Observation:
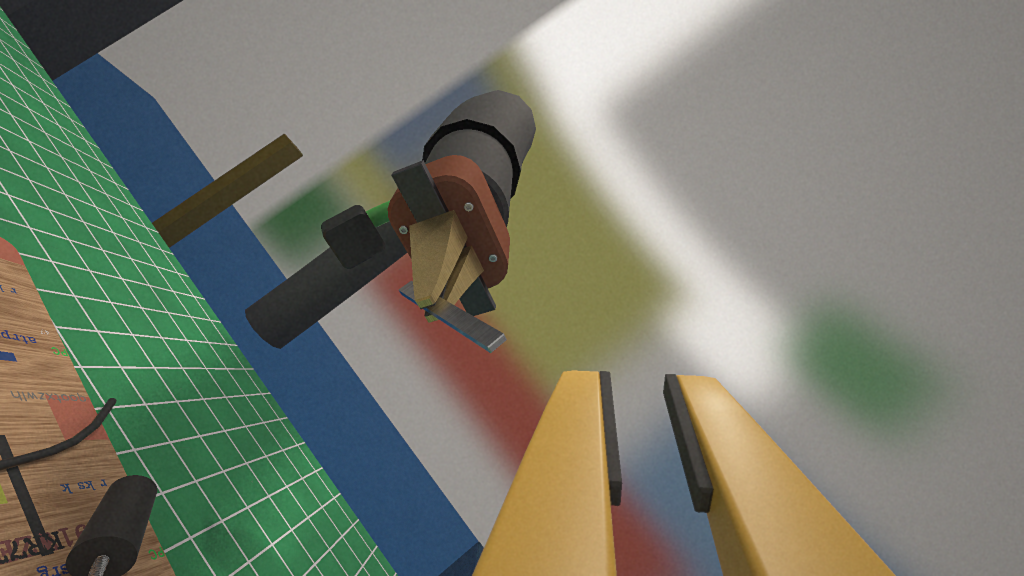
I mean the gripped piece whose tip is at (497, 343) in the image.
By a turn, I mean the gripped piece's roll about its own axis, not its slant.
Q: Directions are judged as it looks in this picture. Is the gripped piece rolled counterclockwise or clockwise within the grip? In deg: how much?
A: 0.0°
